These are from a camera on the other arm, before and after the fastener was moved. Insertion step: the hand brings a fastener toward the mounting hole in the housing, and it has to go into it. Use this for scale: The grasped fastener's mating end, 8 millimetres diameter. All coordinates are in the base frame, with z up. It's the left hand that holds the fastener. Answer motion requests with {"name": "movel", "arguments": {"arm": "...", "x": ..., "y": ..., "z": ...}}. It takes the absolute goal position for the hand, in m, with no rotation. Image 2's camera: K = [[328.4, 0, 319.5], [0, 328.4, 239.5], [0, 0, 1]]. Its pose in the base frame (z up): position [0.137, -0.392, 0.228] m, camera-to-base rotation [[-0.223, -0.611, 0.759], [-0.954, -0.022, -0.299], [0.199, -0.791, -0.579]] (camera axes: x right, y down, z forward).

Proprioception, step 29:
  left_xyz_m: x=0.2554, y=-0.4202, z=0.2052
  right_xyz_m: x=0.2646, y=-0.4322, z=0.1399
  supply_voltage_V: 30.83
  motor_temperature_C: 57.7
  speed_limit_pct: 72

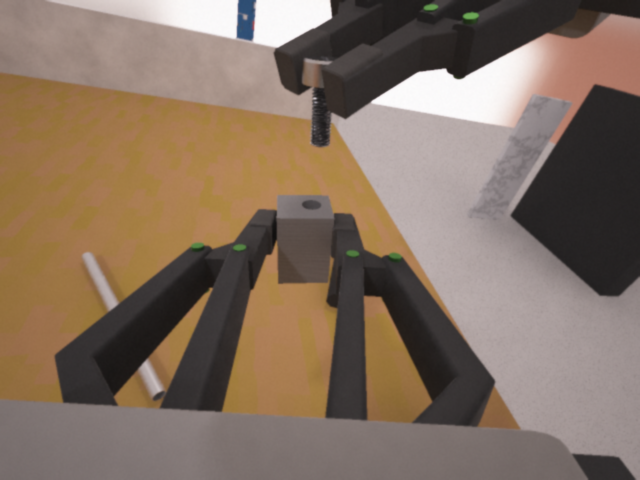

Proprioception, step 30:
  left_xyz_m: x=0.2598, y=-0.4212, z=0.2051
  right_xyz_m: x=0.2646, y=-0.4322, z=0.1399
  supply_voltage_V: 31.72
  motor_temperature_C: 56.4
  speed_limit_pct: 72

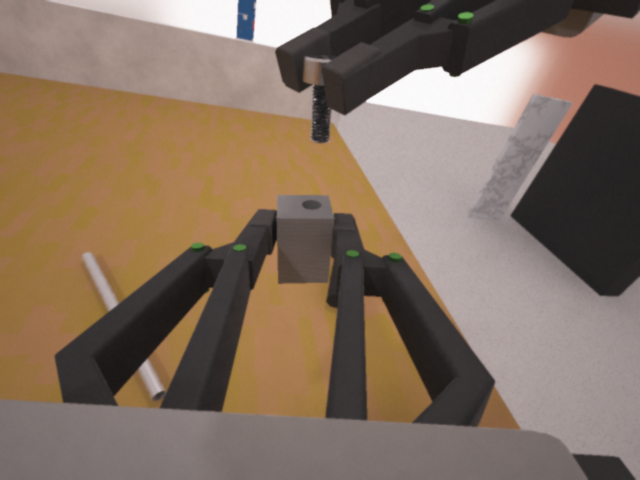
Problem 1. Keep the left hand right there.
{"name": "movel", "arguments": {"arm": "left", "x": 0.2598, "y": -0.4212, "z": 0.2051}}
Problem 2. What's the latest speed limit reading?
72%
